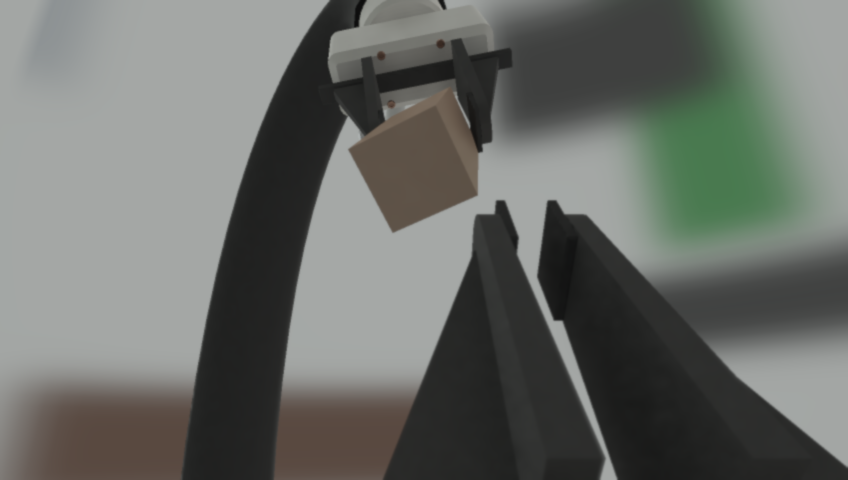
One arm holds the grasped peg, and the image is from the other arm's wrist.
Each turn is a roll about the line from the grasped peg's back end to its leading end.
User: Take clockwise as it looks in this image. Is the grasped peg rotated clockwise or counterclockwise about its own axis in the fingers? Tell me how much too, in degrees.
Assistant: counterclockwise, 16 degrees
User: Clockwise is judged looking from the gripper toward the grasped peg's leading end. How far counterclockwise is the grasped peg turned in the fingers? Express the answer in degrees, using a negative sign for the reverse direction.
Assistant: -16
